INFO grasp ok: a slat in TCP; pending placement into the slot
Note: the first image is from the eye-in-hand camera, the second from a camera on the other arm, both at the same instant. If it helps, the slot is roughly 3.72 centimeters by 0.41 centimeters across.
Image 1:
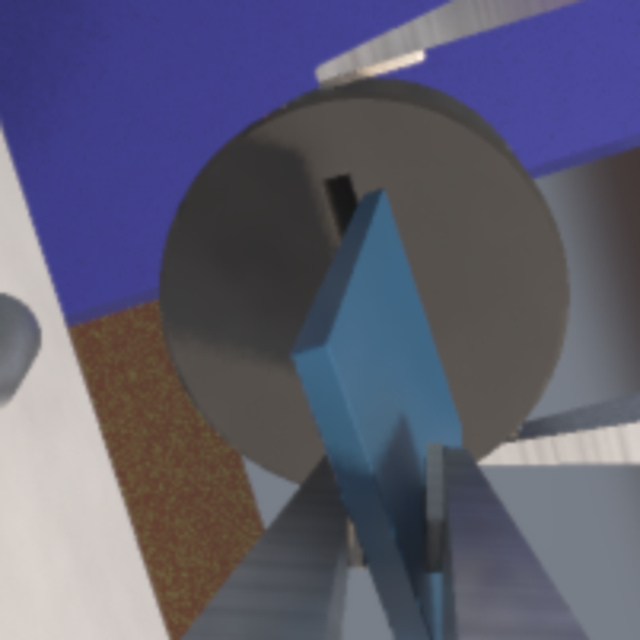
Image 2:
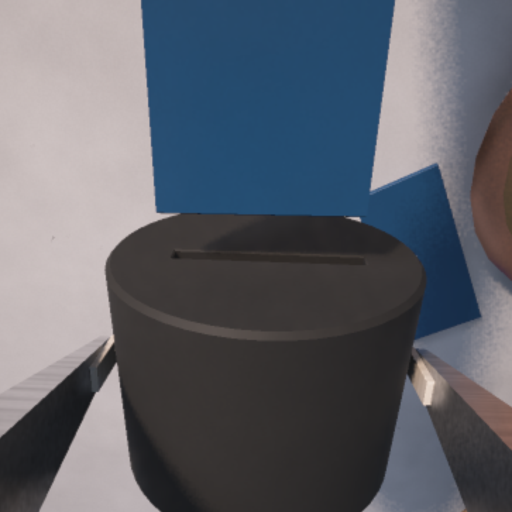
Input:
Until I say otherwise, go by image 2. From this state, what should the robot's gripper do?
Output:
Twist the slat 2.1° clockwise, as seen from its rear end. Move the slat 1.7 mm to the right and 6.2 mm further from the camera. Then slide it straight in.

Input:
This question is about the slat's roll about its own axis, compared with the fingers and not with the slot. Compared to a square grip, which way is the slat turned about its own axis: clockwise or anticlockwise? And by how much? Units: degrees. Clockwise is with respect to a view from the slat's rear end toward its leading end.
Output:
20.5° anticlockwise

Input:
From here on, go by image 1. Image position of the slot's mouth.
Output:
[371, 298]

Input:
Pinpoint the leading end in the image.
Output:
[414, 314]

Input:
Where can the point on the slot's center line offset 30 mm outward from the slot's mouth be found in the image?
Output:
[361, 349]

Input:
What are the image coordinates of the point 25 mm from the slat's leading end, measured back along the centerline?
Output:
[408, 363]

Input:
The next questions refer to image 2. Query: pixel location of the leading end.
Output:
[261, 213]

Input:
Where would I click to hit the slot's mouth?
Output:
[269, 257]

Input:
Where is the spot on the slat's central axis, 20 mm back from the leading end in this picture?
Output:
[265, 86]

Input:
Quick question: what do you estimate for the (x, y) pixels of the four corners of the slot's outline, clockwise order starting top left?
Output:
[175, 249], [363, 256], [366, 264], [172, 257]

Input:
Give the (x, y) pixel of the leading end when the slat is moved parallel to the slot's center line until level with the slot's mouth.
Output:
[259, 270]

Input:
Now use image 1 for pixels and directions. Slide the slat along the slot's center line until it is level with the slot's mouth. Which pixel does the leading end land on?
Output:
[414, 298]
